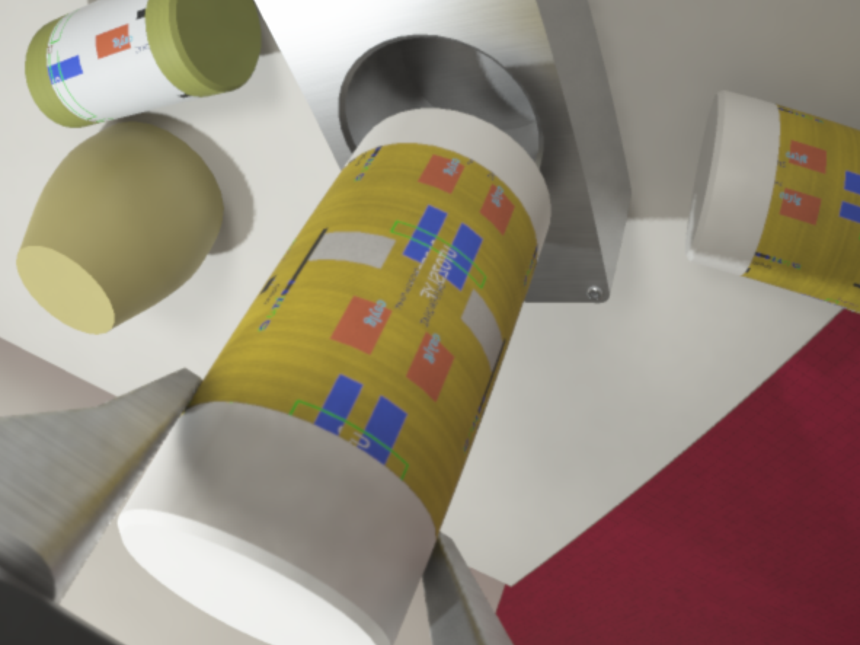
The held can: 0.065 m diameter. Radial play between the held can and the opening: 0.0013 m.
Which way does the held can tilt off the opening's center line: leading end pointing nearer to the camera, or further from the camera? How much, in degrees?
1° nearer
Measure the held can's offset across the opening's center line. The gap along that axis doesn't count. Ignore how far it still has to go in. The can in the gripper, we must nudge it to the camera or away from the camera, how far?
To the camera, 4.5 mm.
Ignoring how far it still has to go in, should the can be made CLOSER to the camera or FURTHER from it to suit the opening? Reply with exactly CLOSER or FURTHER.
CLOSER
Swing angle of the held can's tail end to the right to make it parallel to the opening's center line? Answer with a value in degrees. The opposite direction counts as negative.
-1
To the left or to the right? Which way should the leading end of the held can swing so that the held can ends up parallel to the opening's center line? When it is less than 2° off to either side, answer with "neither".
neither
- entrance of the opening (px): (437, 131)
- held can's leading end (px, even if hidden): (451, 193)
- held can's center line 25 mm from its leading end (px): (427, 242)
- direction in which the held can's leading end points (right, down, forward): [0.40, -0.79, 0.47]
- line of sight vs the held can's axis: 41°
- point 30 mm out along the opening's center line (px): (407, 180)
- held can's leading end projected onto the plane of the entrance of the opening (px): (468, 160)
